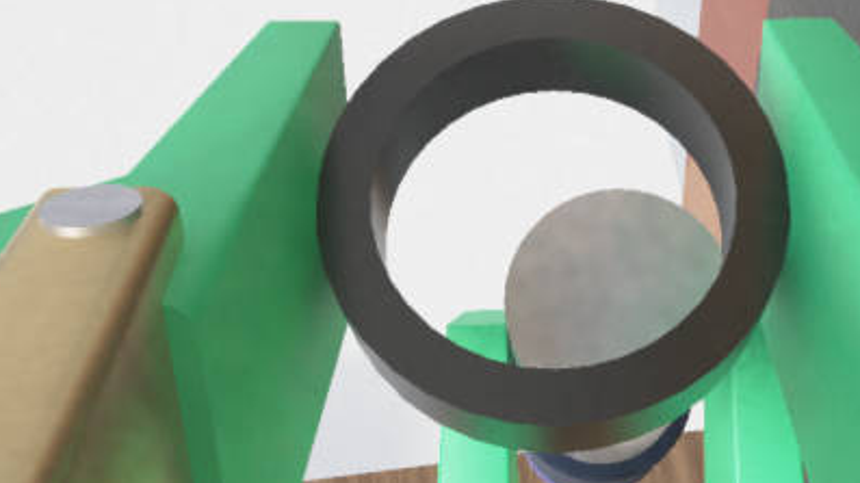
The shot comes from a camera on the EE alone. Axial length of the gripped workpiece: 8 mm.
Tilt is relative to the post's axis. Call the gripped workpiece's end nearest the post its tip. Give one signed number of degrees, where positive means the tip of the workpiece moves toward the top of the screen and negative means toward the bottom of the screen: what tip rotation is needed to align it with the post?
8
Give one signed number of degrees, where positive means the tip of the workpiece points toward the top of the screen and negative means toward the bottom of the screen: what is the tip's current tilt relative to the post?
-8
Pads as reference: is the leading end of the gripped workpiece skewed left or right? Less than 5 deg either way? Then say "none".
none
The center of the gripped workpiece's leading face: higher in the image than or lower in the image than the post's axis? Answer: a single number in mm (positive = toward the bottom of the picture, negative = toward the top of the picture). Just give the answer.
-1
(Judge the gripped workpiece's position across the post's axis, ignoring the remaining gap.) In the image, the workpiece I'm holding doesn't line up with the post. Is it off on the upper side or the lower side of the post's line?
upper
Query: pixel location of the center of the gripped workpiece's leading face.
[554, 237]
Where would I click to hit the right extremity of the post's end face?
[735, 300]
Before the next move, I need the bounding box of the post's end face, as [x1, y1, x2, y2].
[505, 189, 735, 416]
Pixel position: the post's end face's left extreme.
[504, 299]
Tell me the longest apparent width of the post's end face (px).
232 px
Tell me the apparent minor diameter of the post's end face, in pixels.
226 px
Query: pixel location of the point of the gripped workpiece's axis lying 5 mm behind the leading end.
[554, 210]
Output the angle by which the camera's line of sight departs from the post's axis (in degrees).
12 deg
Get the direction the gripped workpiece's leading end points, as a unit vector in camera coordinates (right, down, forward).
[-0.02, 0.42, 0.91]
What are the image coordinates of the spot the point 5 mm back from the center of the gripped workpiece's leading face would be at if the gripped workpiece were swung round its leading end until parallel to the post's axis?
[554, 219]
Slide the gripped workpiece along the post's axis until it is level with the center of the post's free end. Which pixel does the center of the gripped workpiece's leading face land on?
[556, 290]
